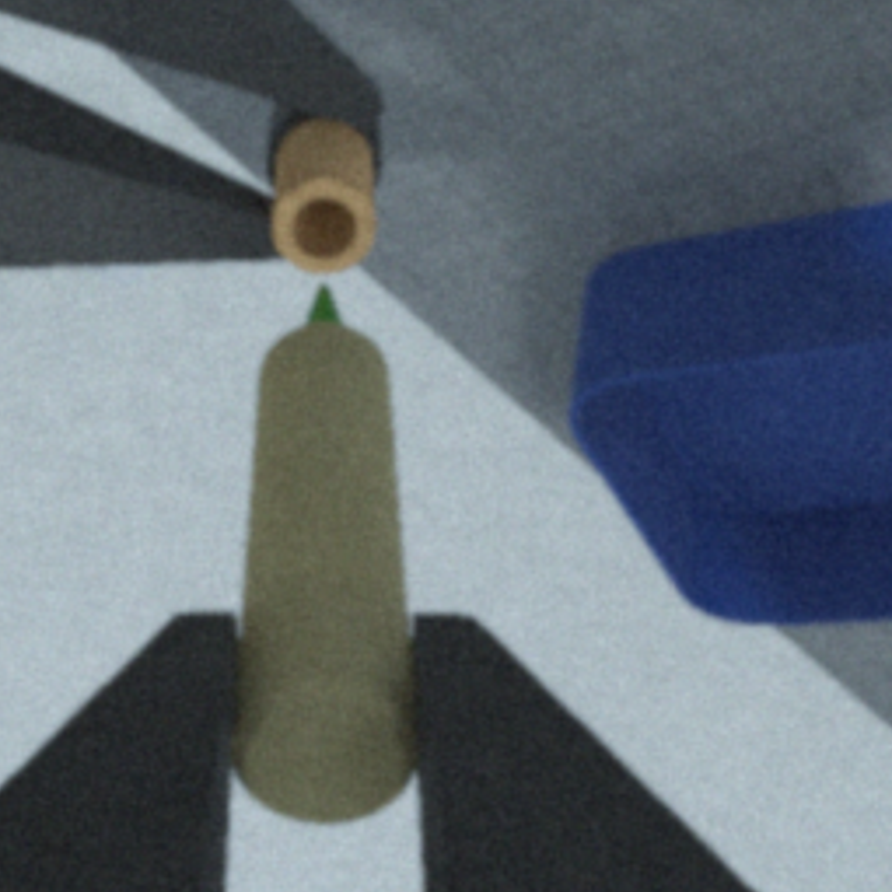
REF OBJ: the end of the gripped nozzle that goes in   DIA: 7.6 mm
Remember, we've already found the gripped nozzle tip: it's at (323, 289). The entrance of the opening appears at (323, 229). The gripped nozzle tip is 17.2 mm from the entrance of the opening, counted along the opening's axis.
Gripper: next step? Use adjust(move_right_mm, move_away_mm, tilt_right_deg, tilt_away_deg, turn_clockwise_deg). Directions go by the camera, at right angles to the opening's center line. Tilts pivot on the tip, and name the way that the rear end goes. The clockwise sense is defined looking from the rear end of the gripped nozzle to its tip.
adjust(0.0, 0.0, 0, 0, 0)
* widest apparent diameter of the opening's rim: 67 px
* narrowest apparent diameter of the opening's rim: 62 px
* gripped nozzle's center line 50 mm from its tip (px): (324, 541)
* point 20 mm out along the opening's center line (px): (323, 300)
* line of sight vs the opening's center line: 23°
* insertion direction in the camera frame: [0.05, -0.51, 0.86]
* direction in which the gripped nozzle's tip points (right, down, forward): [0.05, -0.51, 0.86]
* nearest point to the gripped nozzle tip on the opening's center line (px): (323, 289)
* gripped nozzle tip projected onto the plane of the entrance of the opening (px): (323, 229)
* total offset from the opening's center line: 0 mm
